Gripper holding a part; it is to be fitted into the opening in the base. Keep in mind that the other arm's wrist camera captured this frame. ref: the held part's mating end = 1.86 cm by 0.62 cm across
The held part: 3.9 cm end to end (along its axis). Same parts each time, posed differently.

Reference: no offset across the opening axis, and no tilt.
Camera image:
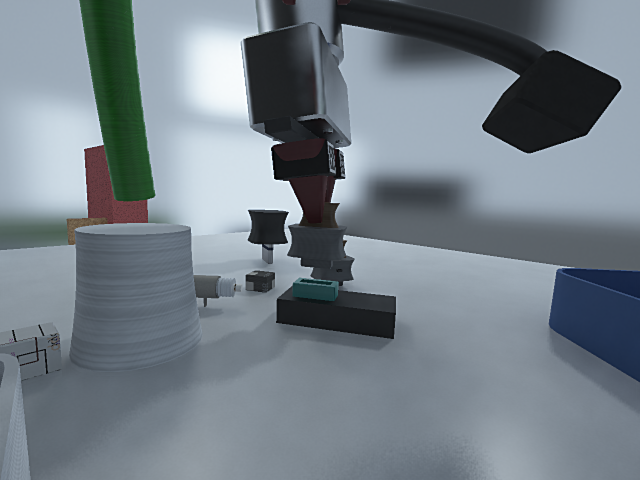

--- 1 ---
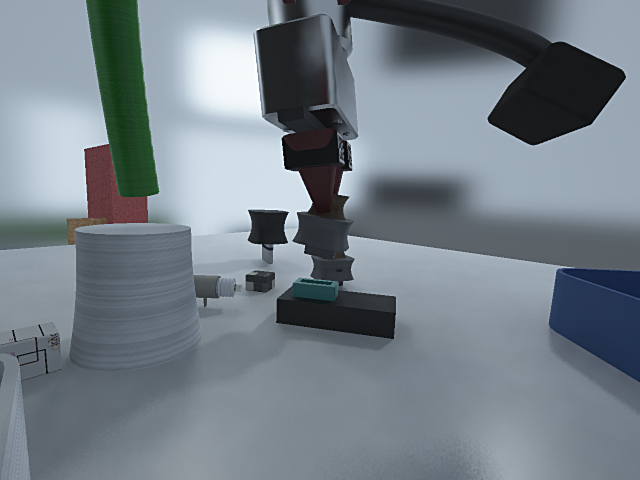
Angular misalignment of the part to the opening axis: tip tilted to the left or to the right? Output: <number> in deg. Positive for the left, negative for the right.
7
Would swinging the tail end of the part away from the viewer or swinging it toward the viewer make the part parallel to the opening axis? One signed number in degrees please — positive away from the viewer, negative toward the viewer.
1

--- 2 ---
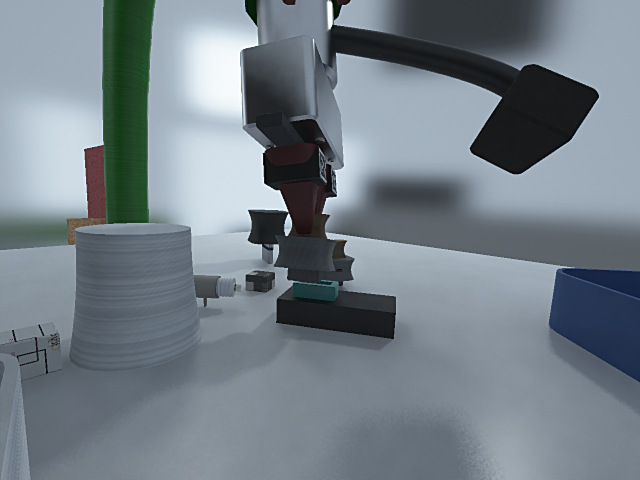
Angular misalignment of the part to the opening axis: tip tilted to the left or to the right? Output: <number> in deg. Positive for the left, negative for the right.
2
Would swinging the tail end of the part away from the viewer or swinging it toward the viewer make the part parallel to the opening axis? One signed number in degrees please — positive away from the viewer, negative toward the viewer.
-11

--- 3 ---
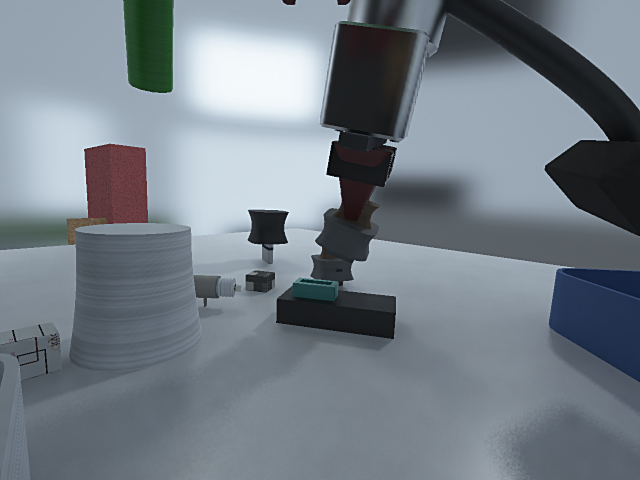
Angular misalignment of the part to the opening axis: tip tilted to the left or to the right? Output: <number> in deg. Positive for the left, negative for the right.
15
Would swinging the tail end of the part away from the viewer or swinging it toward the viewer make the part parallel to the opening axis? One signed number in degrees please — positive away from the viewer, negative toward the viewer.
14

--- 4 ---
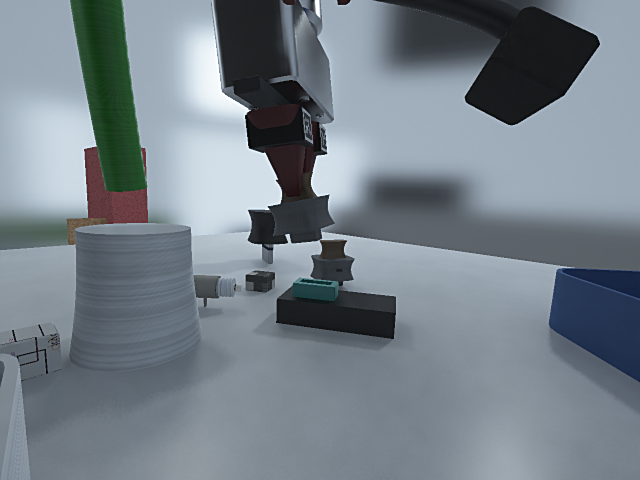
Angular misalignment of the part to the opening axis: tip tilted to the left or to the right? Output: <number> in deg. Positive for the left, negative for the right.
-13

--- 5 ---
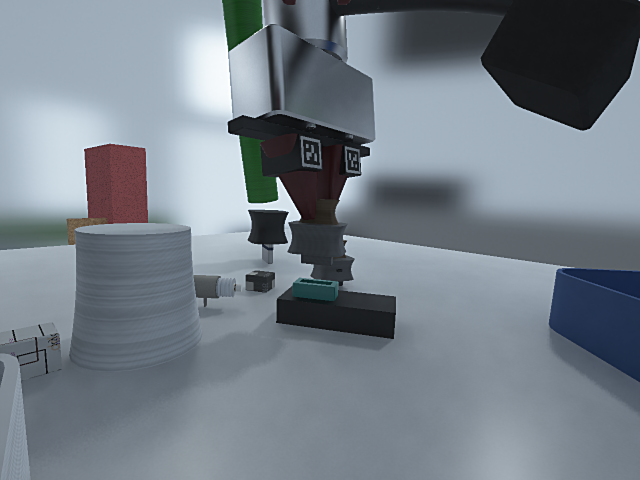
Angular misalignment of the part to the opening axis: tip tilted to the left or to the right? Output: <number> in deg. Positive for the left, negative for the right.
0
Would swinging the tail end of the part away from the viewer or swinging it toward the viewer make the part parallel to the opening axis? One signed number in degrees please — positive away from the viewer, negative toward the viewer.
0

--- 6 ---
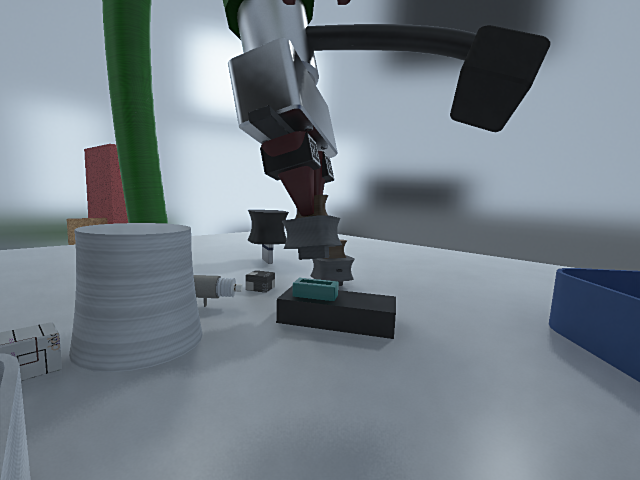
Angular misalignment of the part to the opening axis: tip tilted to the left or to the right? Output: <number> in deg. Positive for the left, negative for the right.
-6
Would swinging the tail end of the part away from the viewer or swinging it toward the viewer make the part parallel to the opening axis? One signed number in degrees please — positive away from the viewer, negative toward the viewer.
-12

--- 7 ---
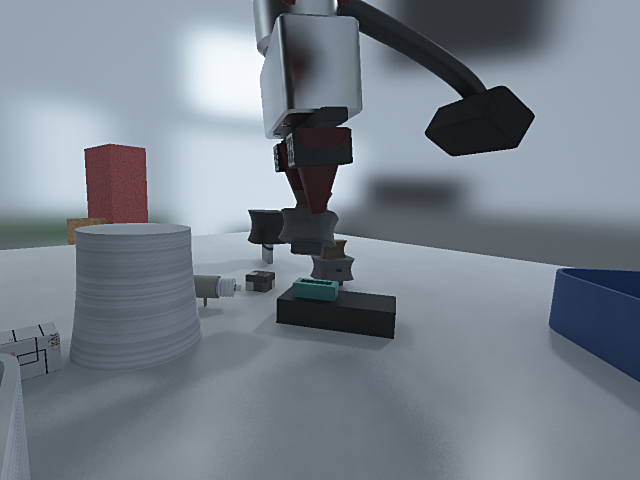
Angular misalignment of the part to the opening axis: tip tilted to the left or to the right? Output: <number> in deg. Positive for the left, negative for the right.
4
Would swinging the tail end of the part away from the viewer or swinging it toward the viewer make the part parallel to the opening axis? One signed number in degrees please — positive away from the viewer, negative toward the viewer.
-18
